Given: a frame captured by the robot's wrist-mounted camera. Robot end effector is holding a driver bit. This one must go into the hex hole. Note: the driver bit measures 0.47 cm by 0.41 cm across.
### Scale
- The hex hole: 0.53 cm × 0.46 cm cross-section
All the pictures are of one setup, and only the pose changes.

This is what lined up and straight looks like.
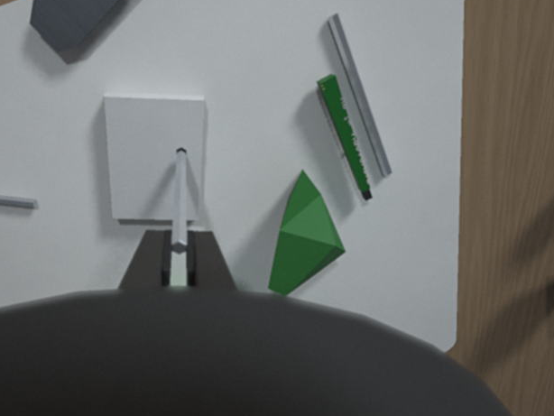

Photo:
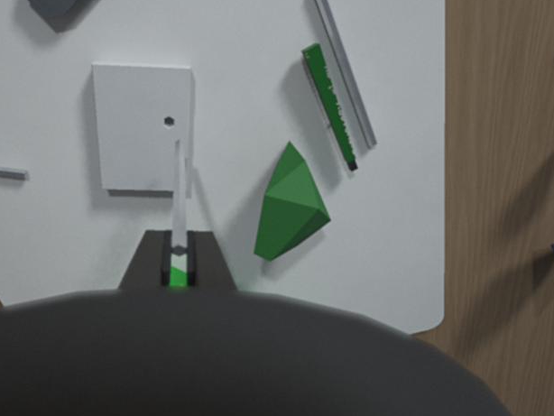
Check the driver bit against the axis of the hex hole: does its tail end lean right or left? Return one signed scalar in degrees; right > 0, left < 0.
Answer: 0
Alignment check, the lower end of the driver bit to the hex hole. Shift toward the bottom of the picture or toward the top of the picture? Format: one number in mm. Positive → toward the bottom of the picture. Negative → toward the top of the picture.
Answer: -7
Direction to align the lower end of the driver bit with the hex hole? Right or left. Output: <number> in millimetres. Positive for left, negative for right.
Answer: 5
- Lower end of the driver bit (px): (179, 144)
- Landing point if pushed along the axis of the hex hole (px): (179, 135)

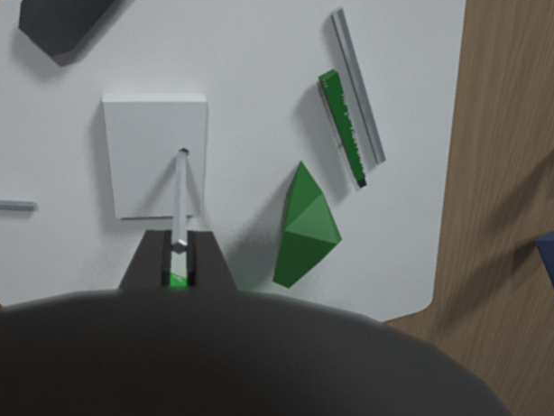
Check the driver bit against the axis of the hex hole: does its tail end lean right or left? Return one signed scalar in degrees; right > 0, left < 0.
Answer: -3
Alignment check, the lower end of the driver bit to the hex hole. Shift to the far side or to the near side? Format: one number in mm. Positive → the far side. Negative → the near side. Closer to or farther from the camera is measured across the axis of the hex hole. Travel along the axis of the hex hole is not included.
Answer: 0
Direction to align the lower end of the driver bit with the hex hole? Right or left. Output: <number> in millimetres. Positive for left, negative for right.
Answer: -1
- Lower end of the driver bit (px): (181, 155)
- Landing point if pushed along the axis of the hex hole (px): (180, 153)

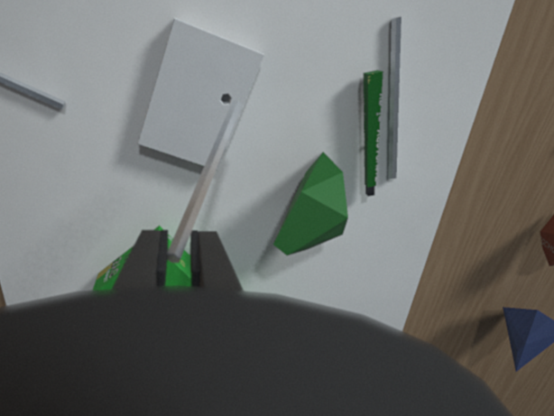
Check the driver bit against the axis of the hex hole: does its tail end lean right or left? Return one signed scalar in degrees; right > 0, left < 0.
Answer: -18
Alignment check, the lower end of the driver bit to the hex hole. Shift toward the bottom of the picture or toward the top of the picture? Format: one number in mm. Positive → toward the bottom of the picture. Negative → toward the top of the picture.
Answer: 3
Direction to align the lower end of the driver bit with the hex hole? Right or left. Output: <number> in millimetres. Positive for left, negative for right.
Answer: 1
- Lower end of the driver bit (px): (236, 104)
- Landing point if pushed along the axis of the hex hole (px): (228, 92)

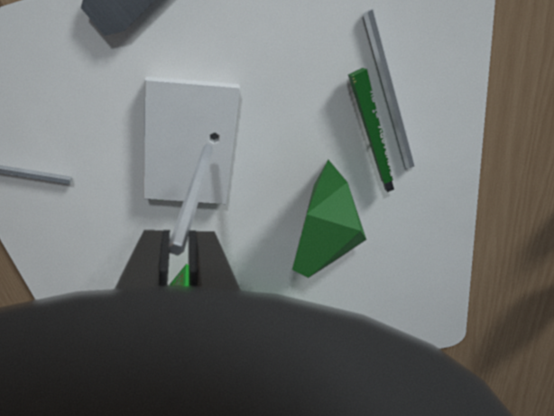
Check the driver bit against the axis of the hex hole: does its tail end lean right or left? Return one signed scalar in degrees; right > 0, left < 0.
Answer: -8
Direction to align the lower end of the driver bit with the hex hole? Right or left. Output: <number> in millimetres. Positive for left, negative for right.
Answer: -4
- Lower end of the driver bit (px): (208, 148)
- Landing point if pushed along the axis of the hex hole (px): (207, 138)

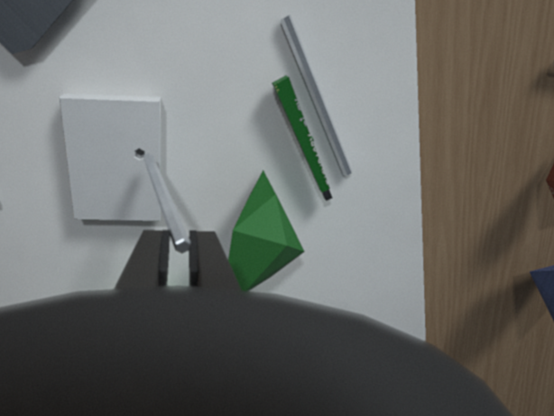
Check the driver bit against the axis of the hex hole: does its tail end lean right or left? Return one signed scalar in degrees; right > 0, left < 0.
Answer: 11
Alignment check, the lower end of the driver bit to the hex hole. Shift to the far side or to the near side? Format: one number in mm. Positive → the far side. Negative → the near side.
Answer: 2
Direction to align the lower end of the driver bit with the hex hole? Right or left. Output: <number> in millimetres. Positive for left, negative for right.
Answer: 4
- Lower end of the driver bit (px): (148, 157)
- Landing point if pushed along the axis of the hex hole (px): (149, 153)

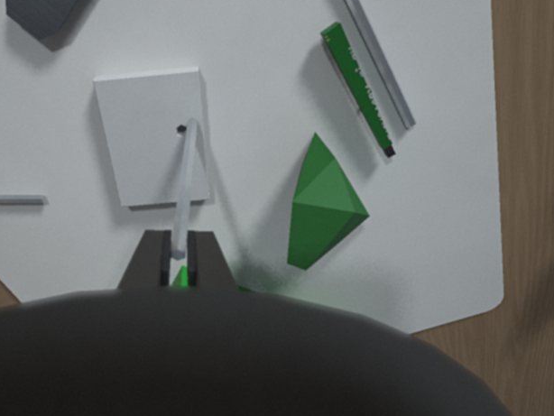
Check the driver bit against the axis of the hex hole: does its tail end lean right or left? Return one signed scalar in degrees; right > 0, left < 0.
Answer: -2
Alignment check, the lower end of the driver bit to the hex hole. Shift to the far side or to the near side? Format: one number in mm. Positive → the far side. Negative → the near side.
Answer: 4
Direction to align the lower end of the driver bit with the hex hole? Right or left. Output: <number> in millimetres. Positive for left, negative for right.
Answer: 5
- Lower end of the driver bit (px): (192, 122)
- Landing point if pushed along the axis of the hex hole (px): (192, 121)
